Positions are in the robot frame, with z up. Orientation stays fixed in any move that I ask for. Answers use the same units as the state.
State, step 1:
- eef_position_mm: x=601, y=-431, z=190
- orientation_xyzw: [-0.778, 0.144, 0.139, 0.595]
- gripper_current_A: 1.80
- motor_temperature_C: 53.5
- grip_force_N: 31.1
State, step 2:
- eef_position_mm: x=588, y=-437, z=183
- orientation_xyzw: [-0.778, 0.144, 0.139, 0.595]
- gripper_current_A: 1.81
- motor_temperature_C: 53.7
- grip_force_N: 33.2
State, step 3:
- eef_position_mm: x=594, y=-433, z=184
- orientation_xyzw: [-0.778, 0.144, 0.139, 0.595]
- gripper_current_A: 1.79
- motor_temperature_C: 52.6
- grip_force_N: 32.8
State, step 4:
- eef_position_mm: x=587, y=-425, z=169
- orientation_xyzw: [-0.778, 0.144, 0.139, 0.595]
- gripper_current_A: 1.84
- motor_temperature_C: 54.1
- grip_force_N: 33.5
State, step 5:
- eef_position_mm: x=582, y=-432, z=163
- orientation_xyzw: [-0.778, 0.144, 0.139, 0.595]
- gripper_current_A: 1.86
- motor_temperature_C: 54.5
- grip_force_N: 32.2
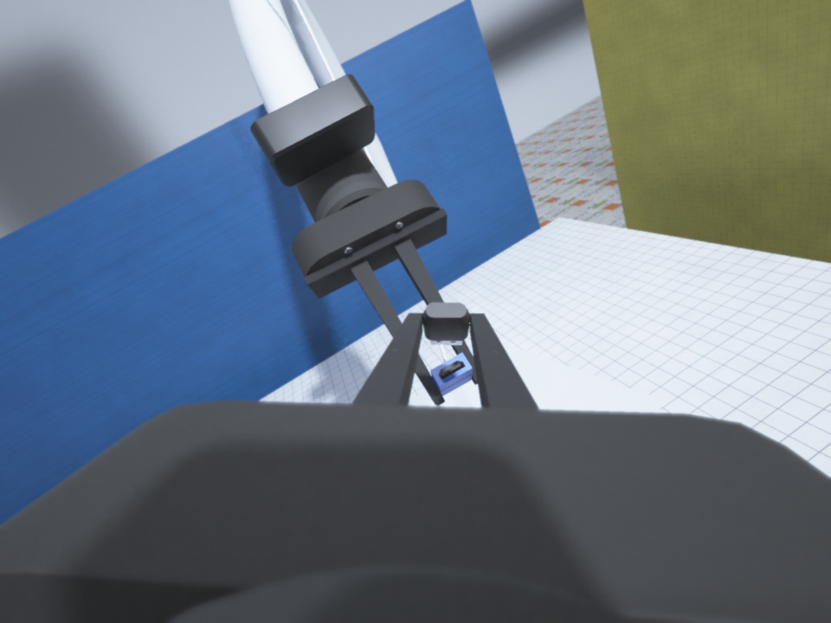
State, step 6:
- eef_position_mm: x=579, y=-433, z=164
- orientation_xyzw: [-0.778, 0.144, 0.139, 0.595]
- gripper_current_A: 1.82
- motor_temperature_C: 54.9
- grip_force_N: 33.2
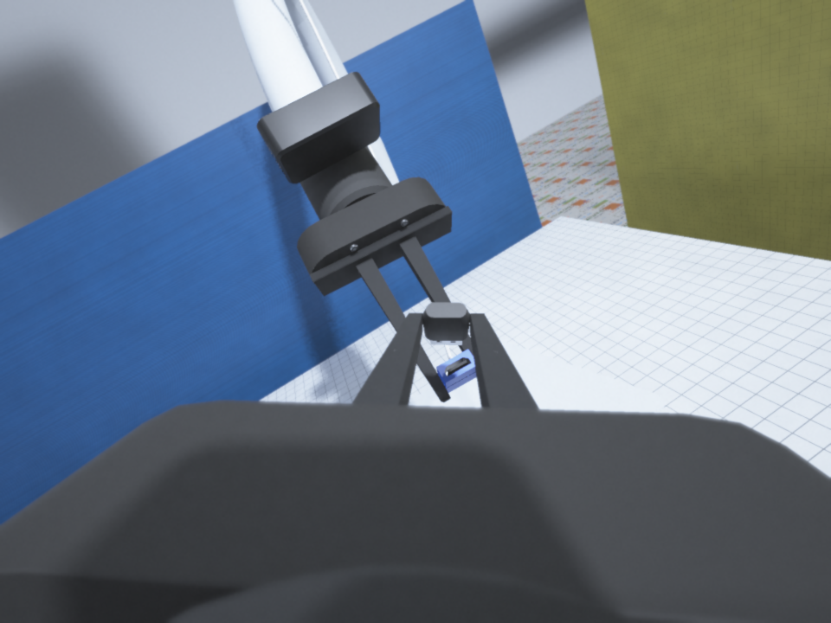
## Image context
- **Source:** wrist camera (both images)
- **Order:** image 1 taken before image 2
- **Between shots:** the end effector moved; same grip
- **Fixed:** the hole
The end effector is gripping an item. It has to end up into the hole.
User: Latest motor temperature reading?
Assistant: 54.9 C
